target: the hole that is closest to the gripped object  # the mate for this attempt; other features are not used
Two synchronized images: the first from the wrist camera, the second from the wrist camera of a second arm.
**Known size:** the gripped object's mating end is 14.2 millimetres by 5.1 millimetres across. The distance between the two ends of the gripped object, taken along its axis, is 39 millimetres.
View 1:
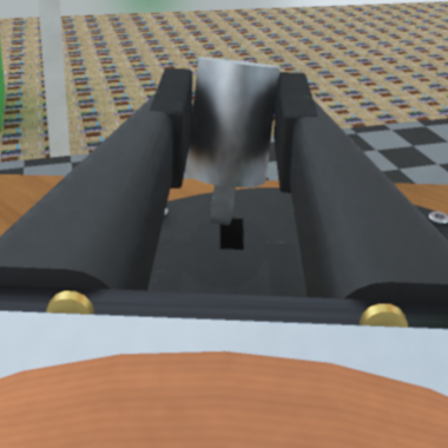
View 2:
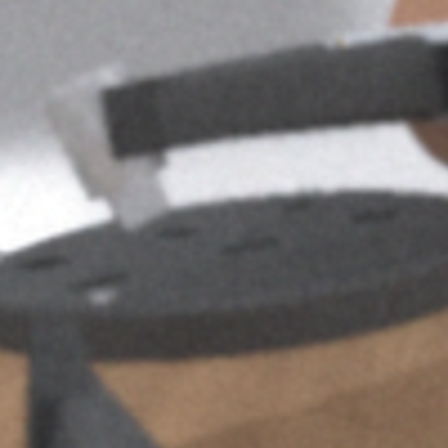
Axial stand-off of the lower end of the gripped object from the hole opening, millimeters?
13.6 mm

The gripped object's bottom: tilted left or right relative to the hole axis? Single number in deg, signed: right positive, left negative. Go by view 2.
16.4

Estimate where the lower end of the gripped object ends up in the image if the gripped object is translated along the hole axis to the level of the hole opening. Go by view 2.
(154, 271)

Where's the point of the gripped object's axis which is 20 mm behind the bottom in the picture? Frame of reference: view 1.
(230, 138)

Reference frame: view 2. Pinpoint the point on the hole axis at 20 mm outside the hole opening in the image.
(87, 204)

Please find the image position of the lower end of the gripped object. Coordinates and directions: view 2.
(146, 219)

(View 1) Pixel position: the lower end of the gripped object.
(220, 217)

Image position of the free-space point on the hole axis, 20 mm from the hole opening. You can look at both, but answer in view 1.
(234, 168)

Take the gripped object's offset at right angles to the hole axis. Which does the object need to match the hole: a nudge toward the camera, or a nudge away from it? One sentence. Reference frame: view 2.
It needs a nudge toward the camera.

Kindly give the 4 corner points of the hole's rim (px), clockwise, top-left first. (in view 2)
(67, 286), (121, 273), (131, 276), (77, 289)

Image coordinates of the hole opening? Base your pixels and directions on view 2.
(99, 281)

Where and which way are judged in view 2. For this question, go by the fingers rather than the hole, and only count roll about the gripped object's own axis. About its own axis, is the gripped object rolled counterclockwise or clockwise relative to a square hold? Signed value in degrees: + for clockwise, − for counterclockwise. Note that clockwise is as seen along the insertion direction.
-0.7

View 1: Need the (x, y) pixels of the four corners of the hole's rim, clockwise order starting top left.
(220, 217), (242, 218), (244, 249), (220, 248)

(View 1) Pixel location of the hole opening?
(231, 232)

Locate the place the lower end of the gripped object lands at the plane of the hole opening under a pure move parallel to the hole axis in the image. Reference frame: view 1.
(219, 263)

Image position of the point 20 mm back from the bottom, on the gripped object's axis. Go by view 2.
(112, 148)

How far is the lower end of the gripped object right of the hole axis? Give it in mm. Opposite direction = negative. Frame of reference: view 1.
-3.1
